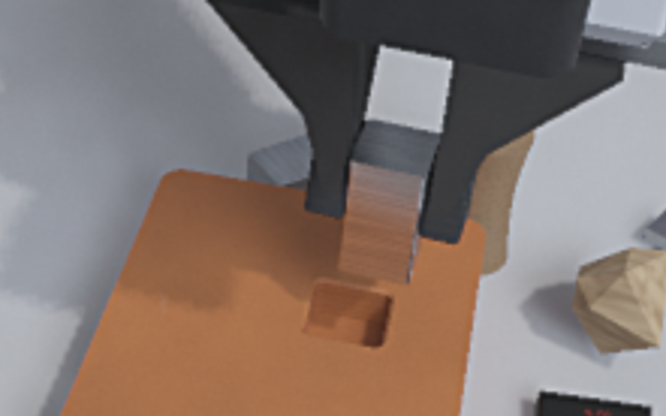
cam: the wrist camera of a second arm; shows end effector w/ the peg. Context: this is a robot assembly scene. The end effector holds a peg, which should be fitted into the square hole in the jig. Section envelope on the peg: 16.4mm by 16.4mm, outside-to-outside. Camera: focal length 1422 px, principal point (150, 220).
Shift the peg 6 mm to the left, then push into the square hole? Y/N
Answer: No. Turn the peg 4° anticlockwise, as seen from its upper end. Then make that move, and push it straight in.
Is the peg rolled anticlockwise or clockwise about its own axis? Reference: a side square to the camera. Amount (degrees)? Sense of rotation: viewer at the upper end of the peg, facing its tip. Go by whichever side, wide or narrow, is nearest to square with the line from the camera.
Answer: 7° clockwise
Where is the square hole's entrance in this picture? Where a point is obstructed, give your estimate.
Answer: (348, 312)
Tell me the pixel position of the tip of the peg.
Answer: (380, 254)
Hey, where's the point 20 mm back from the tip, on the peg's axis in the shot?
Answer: (390, 187)
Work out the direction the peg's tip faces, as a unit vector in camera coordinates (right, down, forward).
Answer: [0.00, 0.76, 0.65]
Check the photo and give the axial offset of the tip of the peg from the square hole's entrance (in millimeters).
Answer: 19
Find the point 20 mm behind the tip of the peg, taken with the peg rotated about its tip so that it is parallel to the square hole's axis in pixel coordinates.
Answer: (390, 187)
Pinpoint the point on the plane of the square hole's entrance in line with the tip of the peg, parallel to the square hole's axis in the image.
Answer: (371, 315)
